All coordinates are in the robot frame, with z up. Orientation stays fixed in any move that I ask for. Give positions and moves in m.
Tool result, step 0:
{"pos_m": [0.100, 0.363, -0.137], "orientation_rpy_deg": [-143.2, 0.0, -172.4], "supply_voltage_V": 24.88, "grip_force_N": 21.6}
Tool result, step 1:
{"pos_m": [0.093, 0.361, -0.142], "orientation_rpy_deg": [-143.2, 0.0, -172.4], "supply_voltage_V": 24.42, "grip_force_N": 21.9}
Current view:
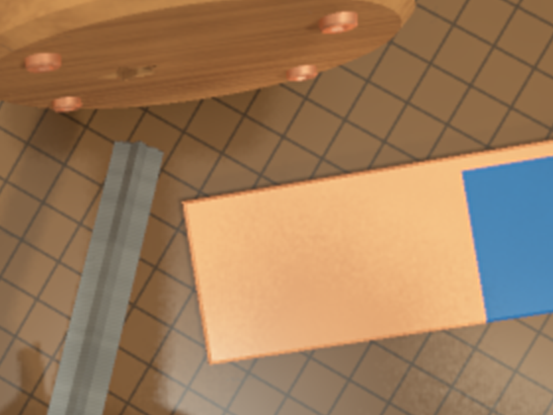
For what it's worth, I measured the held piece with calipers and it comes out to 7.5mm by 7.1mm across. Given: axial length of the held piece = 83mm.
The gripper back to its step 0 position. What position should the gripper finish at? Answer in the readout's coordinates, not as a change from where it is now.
[0.100, 0.363, -0.137]

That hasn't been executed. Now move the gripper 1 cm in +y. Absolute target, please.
[0.093, 0.371, -0.142]
